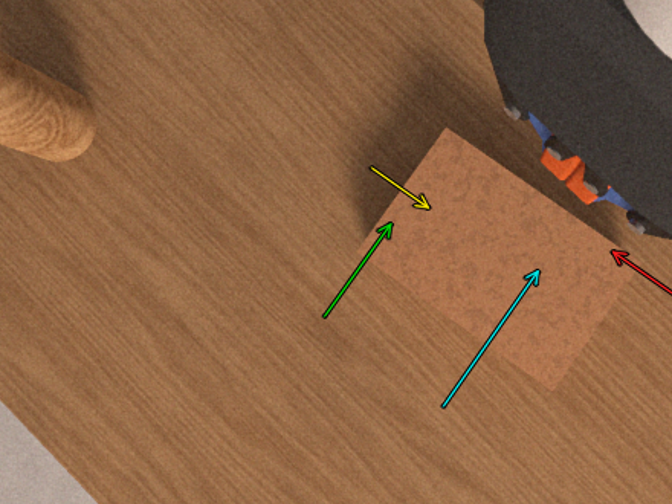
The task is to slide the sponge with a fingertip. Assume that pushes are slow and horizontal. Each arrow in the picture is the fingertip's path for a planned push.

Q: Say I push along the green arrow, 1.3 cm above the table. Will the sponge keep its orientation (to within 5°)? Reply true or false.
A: false
